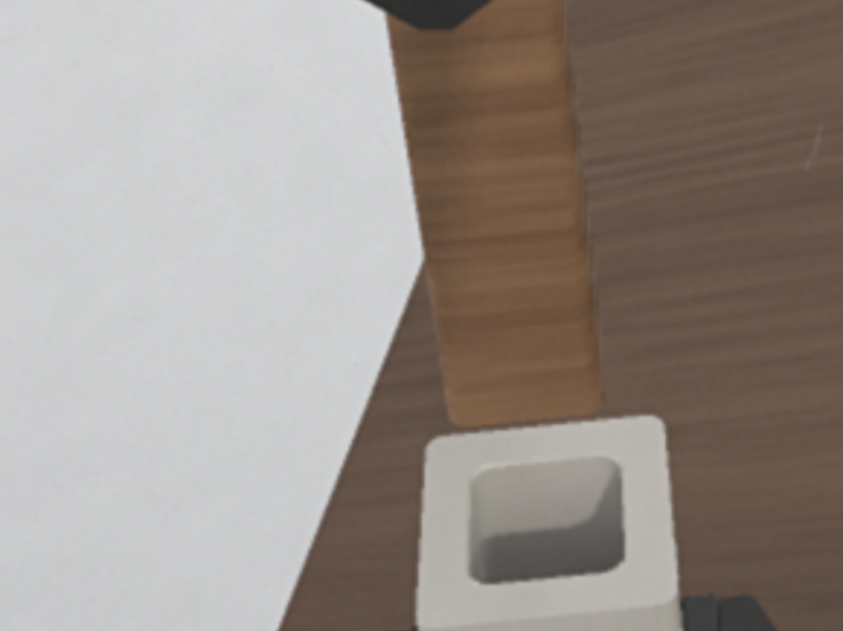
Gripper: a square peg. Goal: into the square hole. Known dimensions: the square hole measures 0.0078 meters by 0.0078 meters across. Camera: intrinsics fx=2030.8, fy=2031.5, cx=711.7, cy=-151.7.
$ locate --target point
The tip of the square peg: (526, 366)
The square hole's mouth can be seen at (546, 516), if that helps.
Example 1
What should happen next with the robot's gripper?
It's lined up and straight, so slide it straight in.
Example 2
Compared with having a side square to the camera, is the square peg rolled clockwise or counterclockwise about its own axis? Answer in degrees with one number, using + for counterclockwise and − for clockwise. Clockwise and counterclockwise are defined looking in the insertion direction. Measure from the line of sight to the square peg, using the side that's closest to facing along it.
-5
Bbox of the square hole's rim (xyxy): [467, 452, 626, 584]
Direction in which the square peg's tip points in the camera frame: [0.06, 0.88, 0.48]
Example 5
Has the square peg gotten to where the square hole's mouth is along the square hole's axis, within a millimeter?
No
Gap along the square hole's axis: 10.2 mm
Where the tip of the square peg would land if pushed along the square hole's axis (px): (546, 516)
